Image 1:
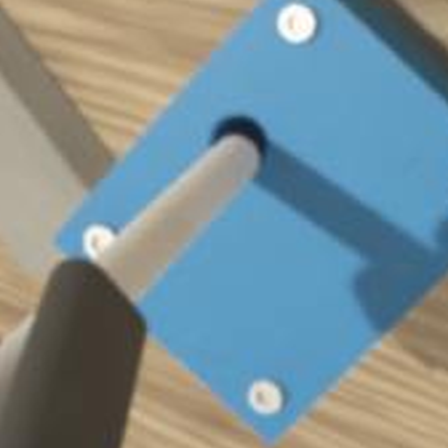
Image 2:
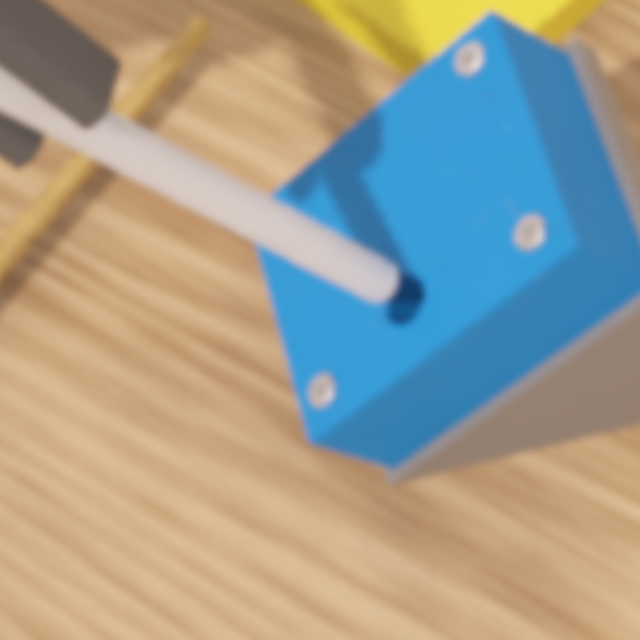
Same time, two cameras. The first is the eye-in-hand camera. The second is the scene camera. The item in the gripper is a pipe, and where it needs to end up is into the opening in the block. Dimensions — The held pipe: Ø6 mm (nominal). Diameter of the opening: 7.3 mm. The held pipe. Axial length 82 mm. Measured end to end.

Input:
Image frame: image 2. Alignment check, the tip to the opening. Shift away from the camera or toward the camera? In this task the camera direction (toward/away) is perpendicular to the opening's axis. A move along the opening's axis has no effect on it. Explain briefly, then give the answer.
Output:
Image 2: tip at [380, 282], opening at [402, 298]
Image 1: tip at [236, 158], opening at [239, 144]
Let g be the gap along the axis, d the offset away from image 2's camera, and s the offset downward in image 2
s ≈ -1.0 mm
In image 2 it looks 3.6 mm out along the axis: 0.72 g + 0.69 d = 3.6
In image 1 it looks 1.5 mm out along the axis: 0.3 g - 0.73 d - 0.62 s = 1.5
Solving: g = 4.4 mm, d = 0.6 mm
=> Toward
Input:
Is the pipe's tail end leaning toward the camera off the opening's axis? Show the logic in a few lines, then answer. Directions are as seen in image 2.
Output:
Tip at [380, 282]
50 mm back along its center line: [119, 143]
If it were straight, that would be at [100, 169]
The difference has a component of 7.9 px toward the camera
At about 4.85 px/mm, that's 7.9 / 4.85 = 1.6 mm
Its tail end leans asin(1.6 / 50) = 2° that way, so its tip points away from the camera
=> Yes
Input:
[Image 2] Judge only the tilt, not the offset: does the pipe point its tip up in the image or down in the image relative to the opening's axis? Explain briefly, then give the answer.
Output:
Tip at [380, 282]
50 mm back along its center line: [119, 143]
If it were straight, that would be at [100, 169]
The difference has a component of 30.8 px up in the image
At about 8.32 px/mm, that's 30.8 / 8.32 = 3.7 mm
Its tail end leans asin(3.7 / 50) = 4° that way, so its tip points down in the image
=> Down
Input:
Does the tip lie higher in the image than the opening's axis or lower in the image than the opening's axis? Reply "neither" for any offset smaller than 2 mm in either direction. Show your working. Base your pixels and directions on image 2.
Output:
Tip at [380, 282], opening at [402, 298]
Gap along the axis ≈ 4.4 mm
Pushed straight in, it lands at [402, 290]
Its miss has a component of 7.3 px up in the image
Scale that way ≈ 7.17 px/mm
Offset = 7.3 / 7.17 = 1.0 mm
=> neither
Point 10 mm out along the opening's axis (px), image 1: [220, 159]
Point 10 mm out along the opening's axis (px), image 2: [353, 279]
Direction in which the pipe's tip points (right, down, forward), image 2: [0.61, 0.28, 0.74]
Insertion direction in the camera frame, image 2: [0.66, 0.22, 0.72]
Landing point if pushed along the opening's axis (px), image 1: [244, 152]
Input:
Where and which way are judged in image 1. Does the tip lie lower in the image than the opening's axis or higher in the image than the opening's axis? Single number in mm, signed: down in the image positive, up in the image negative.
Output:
1.0
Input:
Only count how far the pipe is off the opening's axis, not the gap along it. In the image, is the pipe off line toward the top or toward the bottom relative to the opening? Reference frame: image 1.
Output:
Toward the bottom
